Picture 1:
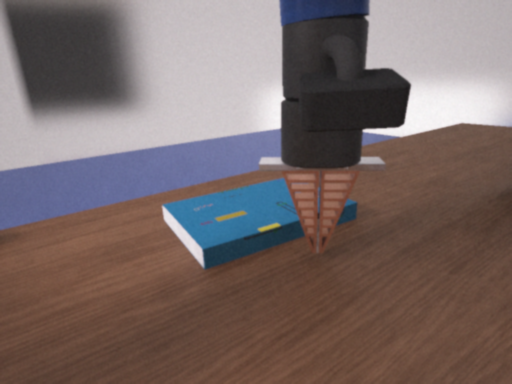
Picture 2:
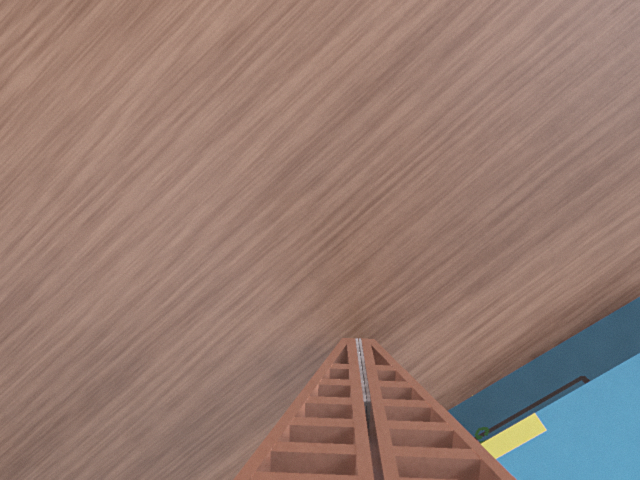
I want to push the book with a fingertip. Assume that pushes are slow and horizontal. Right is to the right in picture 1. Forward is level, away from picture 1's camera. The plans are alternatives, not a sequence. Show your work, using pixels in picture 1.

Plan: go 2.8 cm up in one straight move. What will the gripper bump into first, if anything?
Path of the gripper's tip: (316, 249) to (317, 221)
Height above the table: 0.9 cm to 3.6 cm
Nothing is in the way.
Answer: Nothing

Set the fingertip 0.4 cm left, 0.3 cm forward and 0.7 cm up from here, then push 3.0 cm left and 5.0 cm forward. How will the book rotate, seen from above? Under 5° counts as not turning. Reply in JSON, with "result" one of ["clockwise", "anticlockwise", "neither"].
Center of mass: (258, 211)
Path: (311, 241) to (275, 218)
Looking along the push, its line passes 0.1 cm left of the center of mass.
That leaves almost no lever to turn it.
Answer: {"result": "neither"}

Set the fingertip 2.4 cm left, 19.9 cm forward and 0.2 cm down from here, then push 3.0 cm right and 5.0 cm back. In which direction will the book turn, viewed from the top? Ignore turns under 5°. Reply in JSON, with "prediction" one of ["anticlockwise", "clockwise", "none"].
Center of mass: (258, 211)
Path: (277, 183) to (301, 194)
Looking along the push, its line passes 8.2 cm left of the center of mass.
Pushing on the left turns it clockwise.
Answer: {"prediction": "clockwise"}

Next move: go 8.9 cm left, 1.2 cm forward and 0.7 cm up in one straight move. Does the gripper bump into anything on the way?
Path of the gripper's tip: (316, 249) to (219, 239)
Height above the table: 0.9 cm to 1.5 cm
After 4.6 cm, a finger hits the book at (257, 232).
Answer: Yes
